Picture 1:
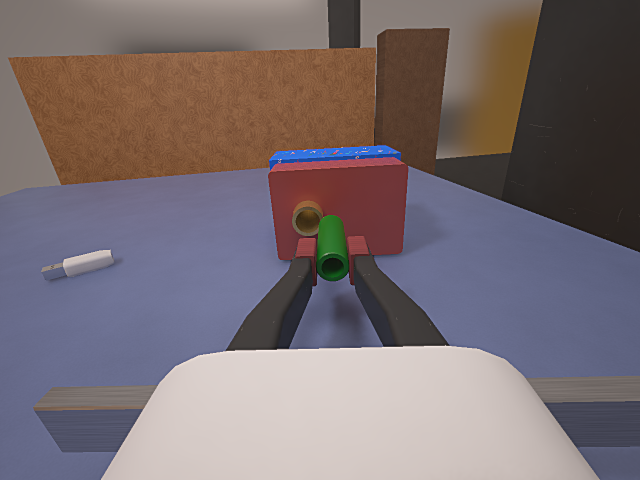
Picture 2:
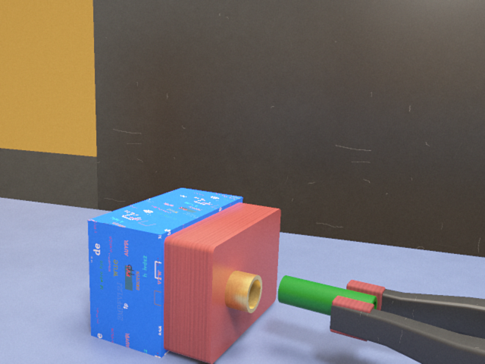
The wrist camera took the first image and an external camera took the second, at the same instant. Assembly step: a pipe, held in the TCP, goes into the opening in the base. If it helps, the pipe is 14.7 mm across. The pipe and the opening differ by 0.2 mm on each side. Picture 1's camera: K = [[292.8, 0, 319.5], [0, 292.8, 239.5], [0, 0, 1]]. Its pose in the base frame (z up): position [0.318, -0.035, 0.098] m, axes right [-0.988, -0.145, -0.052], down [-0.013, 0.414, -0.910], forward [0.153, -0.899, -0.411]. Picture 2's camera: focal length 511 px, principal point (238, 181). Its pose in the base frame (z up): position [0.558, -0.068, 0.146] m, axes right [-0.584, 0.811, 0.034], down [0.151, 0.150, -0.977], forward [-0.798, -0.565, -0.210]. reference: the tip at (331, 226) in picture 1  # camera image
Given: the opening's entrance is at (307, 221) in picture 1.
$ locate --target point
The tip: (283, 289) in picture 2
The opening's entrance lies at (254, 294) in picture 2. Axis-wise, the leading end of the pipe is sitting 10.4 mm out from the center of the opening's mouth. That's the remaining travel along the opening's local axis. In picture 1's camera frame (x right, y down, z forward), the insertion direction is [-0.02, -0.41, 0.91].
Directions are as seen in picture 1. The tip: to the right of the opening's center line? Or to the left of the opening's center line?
right
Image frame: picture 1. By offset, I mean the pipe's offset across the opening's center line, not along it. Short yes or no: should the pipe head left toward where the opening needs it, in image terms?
Yes
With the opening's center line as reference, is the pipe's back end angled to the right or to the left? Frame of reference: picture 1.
left
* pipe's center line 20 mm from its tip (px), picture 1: (331, 241)
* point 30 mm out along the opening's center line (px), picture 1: (306, 241)
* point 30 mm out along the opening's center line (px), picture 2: (310, 307)
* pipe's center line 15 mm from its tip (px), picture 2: (310, 295)
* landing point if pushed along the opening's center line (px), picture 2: (265, 284)
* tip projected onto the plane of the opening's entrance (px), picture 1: (330, 220)
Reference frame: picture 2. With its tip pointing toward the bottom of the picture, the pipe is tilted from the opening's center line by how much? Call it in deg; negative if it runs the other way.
-1
